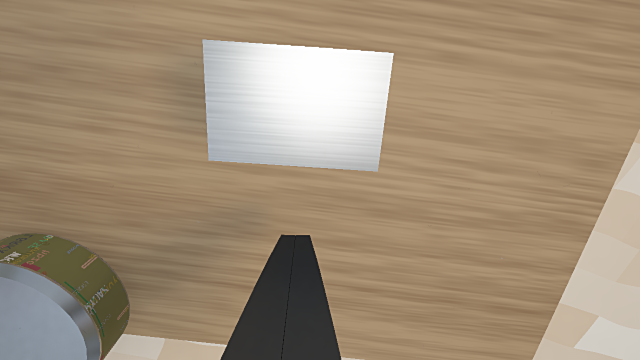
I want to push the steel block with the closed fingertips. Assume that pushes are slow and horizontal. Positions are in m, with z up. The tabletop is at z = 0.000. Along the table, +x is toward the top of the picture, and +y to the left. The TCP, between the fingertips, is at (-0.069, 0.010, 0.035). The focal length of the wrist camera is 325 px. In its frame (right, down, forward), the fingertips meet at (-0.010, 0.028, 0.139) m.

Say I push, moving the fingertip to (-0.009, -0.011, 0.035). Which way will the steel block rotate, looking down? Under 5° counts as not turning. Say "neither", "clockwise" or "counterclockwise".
counterclockwise

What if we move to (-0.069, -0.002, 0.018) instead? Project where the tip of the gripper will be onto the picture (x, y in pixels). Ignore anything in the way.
(322, 226)

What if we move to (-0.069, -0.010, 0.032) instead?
(341, 241)

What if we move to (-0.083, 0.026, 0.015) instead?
(268, 248)
